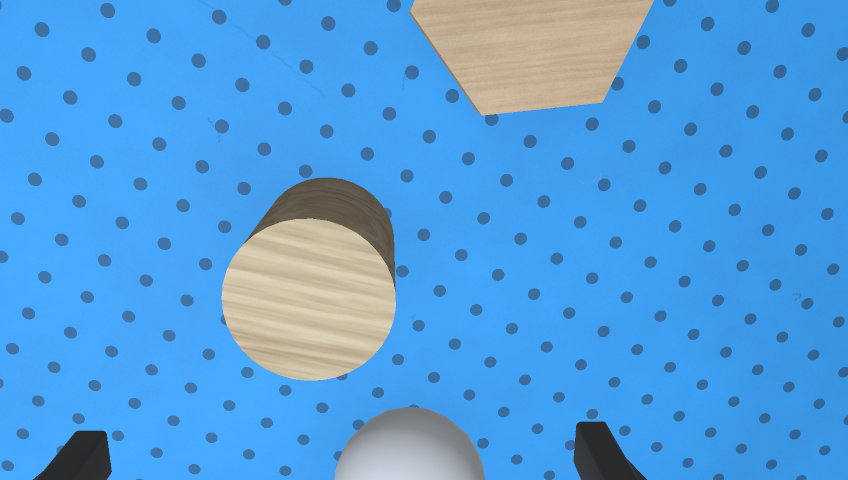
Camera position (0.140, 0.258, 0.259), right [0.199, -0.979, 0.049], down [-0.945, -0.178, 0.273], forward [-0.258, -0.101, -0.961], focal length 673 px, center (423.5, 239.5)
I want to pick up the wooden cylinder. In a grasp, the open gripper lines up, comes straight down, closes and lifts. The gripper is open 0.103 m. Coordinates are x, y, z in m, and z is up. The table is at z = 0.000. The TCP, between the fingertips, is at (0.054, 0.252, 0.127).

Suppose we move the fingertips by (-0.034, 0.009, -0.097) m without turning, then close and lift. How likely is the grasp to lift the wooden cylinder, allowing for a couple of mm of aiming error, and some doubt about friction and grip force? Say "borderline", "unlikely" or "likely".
unlikely
